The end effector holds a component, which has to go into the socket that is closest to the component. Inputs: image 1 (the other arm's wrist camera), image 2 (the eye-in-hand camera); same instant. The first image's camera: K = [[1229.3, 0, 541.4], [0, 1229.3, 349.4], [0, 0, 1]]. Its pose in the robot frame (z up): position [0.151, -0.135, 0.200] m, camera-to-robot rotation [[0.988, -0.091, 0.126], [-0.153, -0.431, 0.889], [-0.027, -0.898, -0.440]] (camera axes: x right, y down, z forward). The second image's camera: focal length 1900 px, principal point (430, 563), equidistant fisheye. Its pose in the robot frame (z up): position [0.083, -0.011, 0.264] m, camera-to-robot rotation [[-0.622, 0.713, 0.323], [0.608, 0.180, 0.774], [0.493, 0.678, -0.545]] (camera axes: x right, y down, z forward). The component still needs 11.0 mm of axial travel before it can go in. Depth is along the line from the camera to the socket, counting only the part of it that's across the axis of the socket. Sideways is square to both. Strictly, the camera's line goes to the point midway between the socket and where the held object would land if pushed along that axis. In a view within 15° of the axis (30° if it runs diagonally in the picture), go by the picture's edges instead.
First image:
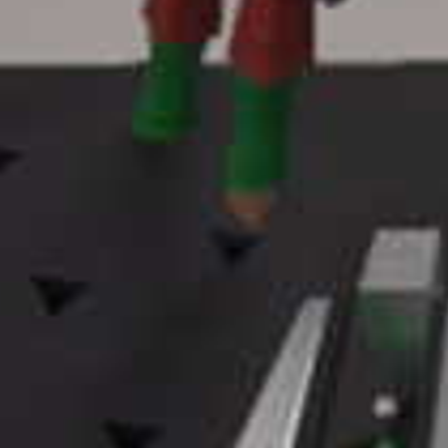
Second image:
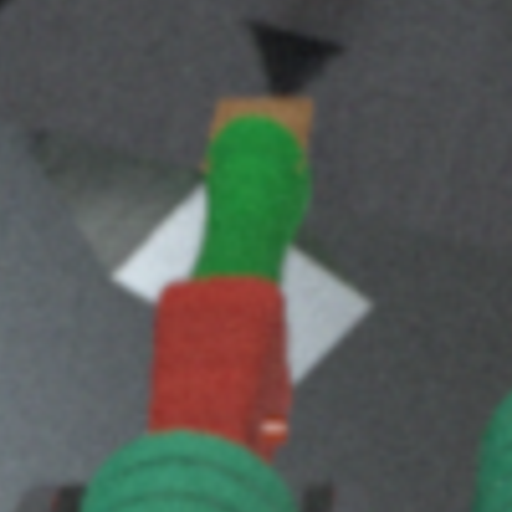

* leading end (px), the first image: (252, 212)
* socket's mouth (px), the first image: (234, 245)
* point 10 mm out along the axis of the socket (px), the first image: (241, 218)
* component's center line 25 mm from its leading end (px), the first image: (262, 132)
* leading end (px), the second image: (267, 122)
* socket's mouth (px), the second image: (289, 59)
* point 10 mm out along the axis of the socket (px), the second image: (273, 99)
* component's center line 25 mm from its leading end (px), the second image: (246, 234)
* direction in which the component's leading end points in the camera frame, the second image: [0.01, -0.64, 0.77]
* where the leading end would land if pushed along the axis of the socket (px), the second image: (284, 77)
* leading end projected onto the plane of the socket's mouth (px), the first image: (243, 242)
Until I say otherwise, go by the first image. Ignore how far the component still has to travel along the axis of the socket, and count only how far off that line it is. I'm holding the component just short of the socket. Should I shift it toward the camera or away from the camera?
I should shift it toward the camera.
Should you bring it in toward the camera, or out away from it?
In toward the camera
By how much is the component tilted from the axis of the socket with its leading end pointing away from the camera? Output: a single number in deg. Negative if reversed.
-2
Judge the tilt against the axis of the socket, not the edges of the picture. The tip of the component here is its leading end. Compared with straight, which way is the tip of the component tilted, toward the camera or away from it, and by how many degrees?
Toward the camera, 2°
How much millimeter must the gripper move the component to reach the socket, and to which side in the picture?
1.9 mm to the left
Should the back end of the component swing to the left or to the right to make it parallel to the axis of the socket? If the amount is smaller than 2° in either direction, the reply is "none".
right
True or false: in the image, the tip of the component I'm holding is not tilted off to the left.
True
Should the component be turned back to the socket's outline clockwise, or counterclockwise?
clockwise
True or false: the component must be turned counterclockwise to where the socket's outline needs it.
False
